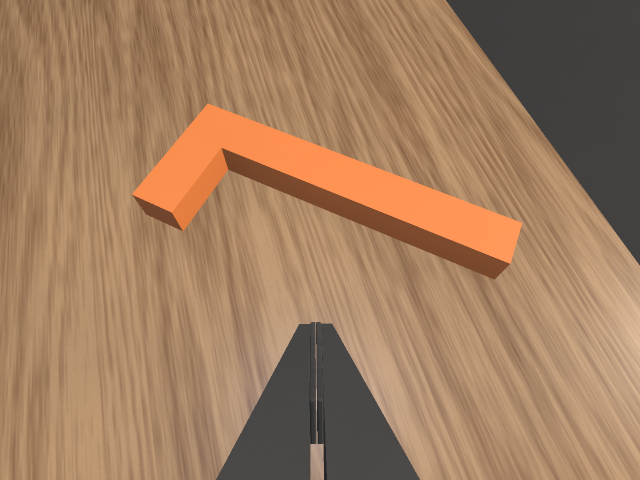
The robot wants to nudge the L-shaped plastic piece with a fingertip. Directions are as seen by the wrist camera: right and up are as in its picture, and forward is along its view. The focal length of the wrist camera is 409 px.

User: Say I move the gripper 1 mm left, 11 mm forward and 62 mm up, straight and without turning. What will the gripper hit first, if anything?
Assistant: Nothing

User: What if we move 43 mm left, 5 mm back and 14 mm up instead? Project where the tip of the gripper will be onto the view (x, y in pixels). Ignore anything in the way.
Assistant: (168, 298)

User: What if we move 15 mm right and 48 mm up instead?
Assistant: (363, 182)
